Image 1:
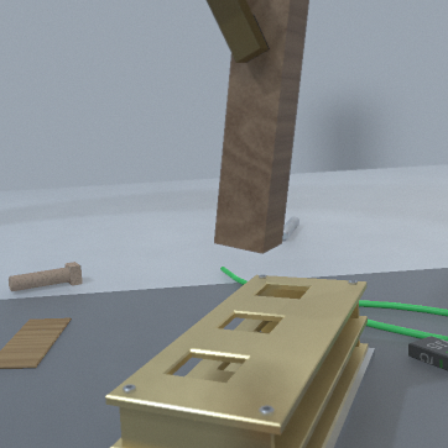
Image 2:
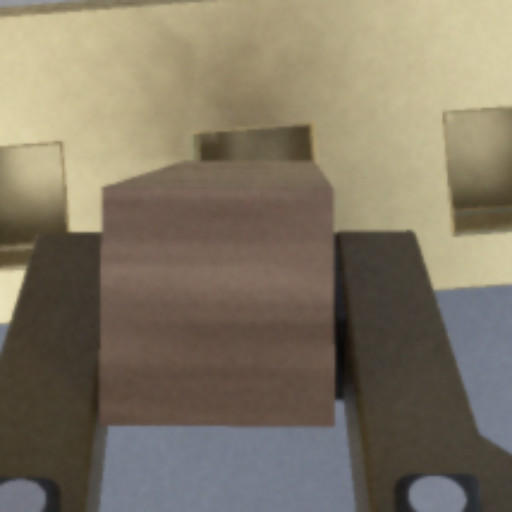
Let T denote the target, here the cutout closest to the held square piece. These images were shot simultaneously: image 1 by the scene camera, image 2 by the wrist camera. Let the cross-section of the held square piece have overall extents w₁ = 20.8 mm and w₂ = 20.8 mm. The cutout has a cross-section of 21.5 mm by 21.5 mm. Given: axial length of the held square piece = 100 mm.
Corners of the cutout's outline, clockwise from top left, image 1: [216, 327], [234, 311], [283, 315], [268, 333]
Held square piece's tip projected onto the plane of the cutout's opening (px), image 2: [249, 189]

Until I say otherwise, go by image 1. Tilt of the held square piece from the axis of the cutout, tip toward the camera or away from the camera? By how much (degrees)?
Away, 2°

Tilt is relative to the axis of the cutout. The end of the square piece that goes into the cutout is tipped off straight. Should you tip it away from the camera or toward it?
toward
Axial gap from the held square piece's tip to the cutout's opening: 32.1 mm

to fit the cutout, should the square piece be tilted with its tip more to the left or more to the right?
right
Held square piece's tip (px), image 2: [248, 227]
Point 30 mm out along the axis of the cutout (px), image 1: [247, 249]
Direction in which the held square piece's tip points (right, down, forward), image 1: [-0.08, 0.98, 0.18]
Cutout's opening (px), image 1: [250, 321]
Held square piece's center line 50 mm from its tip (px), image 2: [237, 255]
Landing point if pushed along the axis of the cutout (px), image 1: [251, 320]
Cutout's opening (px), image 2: [257, 189]

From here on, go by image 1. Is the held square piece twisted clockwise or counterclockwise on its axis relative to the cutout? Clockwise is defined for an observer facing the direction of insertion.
Clockwise
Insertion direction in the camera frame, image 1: [0.06, 0.99, 0.13]
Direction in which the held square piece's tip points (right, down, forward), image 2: [0.03, 0.12, 0.99]
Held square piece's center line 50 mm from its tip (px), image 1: [261, 118]

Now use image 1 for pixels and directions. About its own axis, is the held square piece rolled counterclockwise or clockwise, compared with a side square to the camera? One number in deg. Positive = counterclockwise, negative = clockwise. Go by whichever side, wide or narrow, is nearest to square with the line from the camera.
-22
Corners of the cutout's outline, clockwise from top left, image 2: [193, 134], [312, 125], [321, 243], [202, 252]
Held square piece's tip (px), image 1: [248, 243]
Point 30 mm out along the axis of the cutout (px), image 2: [257, 224]
